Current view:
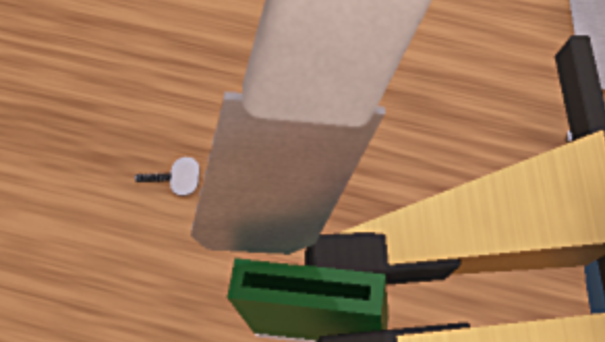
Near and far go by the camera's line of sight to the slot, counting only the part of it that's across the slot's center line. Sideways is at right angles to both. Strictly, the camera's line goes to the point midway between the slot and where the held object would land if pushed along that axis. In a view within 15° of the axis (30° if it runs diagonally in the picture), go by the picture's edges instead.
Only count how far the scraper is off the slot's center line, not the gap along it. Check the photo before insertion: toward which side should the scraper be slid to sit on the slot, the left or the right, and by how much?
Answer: The right, 7.4 mm
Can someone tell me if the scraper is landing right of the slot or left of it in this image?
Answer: It's landing left of it.
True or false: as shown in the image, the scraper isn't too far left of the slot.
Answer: False
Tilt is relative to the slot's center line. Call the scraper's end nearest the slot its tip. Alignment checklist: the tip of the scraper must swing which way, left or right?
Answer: right
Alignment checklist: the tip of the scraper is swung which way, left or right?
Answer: left
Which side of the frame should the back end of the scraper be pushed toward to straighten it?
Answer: Left
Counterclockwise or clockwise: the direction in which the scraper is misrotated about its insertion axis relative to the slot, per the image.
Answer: counterclockwise
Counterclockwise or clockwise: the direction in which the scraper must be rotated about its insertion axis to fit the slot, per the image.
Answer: clockwise
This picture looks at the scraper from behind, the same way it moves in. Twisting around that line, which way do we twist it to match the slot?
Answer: Clockwise.
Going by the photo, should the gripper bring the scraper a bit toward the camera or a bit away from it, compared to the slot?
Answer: A bit toward the camera, 11.4 mm.
